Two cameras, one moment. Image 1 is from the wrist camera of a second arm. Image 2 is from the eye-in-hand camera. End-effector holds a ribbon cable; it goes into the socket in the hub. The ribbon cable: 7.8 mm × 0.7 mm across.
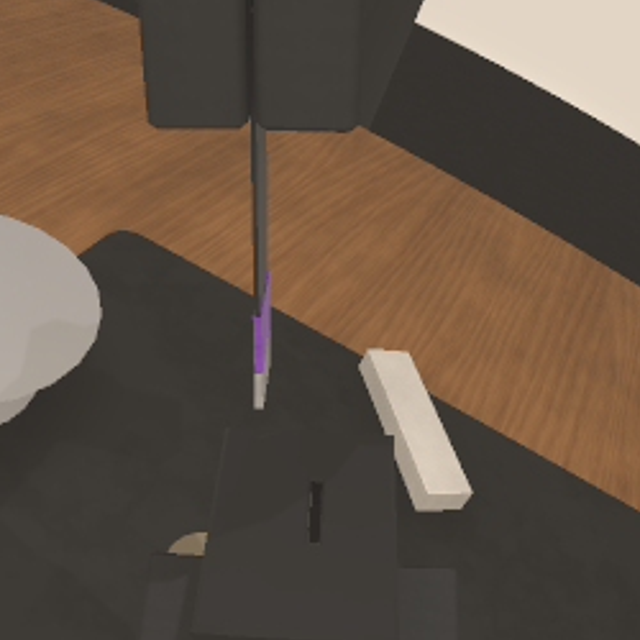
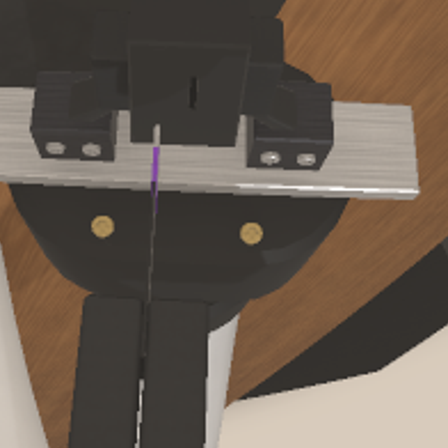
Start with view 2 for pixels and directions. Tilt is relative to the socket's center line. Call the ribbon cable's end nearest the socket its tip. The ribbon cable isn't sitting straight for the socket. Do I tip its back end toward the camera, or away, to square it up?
Away
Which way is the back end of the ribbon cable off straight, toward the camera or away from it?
Toward the camera, by 4°.
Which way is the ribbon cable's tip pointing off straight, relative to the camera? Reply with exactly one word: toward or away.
away
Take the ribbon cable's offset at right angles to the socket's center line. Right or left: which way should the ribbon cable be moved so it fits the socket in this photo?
right
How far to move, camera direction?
4.6 mm away from the camera.
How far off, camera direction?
4.6 mm too close to the camera.
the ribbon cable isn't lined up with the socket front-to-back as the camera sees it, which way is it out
forward, toward the camera
